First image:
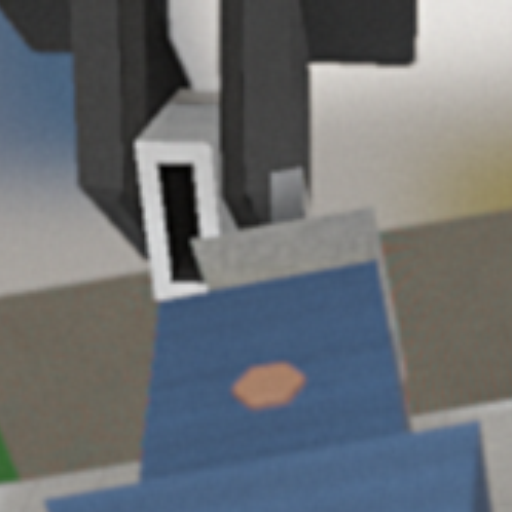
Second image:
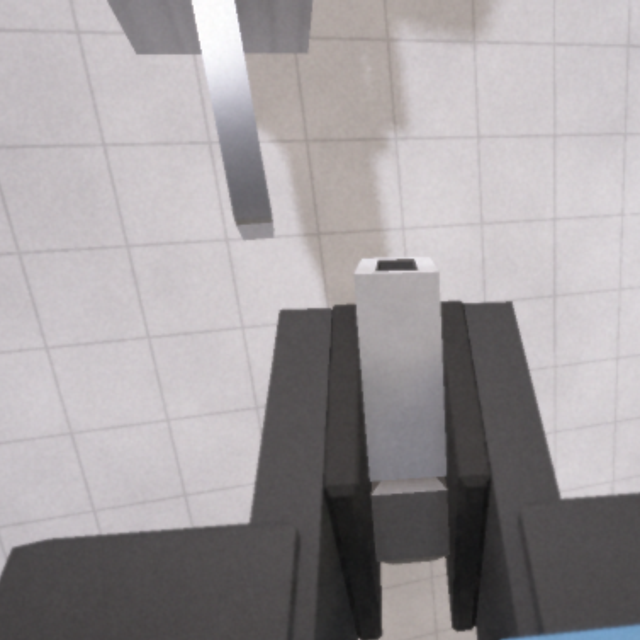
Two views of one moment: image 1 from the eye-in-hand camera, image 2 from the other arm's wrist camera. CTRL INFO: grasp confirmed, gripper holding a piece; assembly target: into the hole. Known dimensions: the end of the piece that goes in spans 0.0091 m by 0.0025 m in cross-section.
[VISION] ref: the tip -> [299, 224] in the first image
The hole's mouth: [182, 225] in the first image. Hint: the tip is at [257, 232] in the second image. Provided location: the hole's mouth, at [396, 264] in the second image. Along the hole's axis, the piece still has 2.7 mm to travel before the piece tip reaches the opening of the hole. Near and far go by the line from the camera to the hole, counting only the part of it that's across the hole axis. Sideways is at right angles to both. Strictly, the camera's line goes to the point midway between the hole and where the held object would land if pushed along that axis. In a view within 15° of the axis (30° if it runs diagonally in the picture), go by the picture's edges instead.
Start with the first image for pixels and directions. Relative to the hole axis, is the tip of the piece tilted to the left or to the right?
Left

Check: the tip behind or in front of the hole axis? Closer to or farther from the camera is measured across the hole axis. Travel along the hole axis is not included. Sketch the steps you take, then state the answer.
The first image: tip at [299, 224], hole at [182, 225]
The second image: tip at [257, 232], hole at [396, 264]
Let g be the gap along the axis, d the offset away from the first image's camera, and s the offset to the right in the first image
s ≈ 8.5 mm
In the first image it looks -5.5 mm out along the axis: 0.31 g + 0.94 d - 0.12 s = -5.5
In the second image it looks 2.6 mm out along the axis: 1.0 g + 0.08 d + 0.04 s = 2.6
Solving: g = 2.7 mm, d = -5.7 mm
So: In front

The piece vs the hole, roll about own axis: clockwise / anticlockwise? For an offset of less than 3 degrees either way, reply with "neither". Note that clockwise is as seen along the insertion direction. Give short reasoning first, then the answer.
Across its tip, its midline runs from [285, 227] to [314, 222]
Matched to the hole, that would run from [285, 224] to [314, 224]
So it's rolled about 10° anticlockwise
So: Anticlockwise

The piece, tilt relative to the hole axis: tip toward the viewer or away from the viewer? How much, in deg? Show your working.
Tip at [299, 224]
30 mm back along its center line: [311, 426]
If it were straight, that would be at [263, 358]
The difference has a component of 41.9 px away from the viewer
At about 14.82 px/mm, that's 41.9 / 14.82 = 2.8 mm
Its tail end leans asin(2.8 / 30) = 5° that way, so its tip points toward the viewer
So: 5 degrees toward
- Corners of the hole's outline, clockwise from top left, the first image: [157, 163], [192, 164], [205, 282], [172, 281]
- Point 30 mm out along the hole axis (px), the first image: [109, 354]
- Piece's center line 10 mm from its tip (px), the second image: [230, 88]
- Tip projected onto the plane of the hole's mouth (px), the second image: [261, 269]
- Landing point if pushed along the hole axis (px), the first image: [302, 216]
